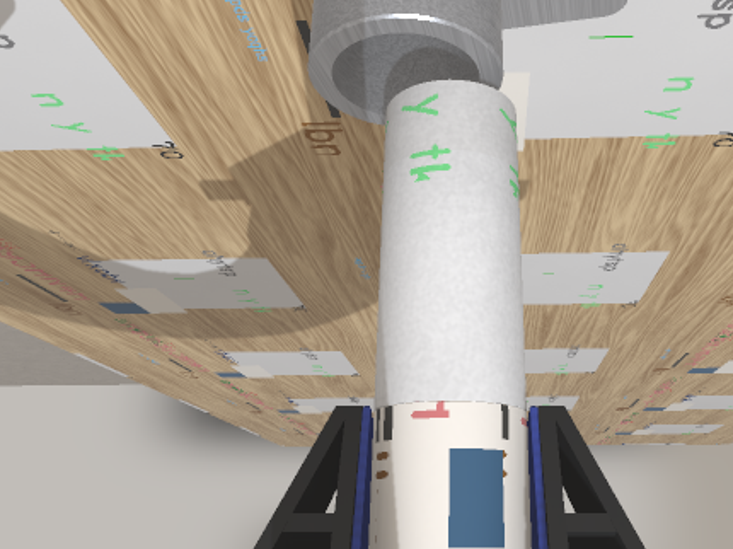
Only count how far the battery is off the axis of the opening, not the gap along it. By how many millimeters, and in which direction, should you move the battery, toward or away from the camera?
6.4 mm toward the camera

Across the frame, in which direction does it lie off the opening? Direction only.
right

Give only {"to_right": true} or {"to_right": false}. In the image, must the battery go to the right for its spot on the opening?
{"to_right": false}

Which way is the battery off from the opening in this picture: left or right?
right
